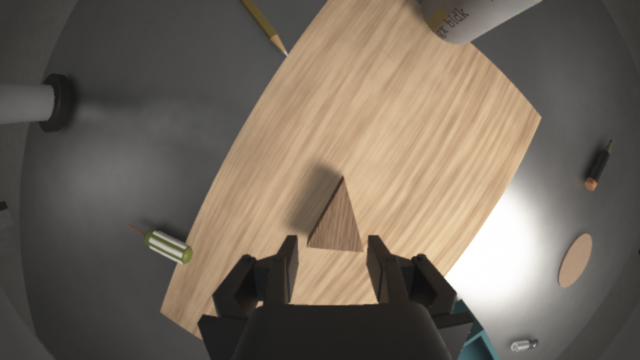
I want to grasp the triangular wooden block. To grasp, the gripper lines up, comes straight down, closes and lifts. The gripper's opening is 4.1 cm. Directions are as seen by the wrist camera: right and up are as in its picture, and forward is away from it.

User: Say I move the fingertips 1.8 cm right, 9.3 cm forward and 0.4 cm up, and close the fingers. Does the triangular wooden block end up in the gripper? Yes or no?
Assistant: No

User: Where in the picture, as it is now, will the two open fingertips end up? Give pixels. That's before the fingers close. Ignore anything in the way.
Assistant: (324, 219) and (367, 219)

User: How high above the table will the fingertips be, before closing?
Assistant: 0.1 cm
